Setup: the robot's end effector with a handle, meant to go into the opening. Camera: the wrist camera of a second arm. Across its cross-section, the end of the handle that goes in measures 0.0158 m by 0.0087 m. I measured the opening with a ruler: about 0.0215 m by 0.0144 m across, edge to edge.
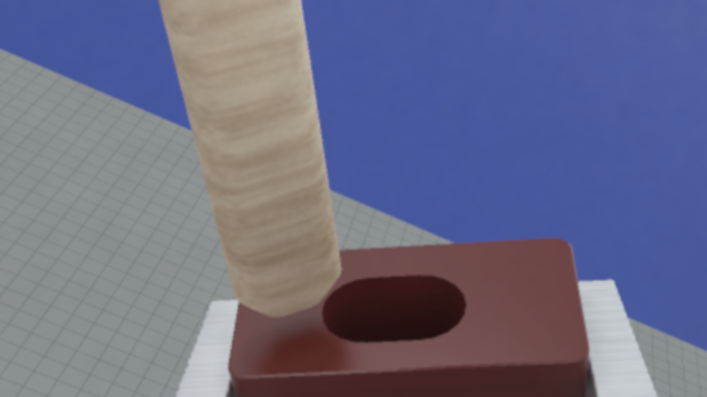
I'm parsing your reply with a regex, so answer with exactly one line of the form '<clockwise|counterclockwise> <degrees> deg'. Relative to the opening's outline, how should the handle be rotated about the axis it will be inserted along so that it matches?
clockwise 23 deg
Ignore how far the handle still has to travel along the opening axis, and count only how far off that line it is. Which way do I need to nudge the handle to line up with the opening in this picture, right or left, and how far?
Right, 14.6 mm
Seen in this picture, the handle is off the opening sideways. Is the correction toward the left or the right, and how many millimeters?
Toward the right, 14.6 mm
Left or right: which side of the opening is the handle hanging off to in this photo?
left
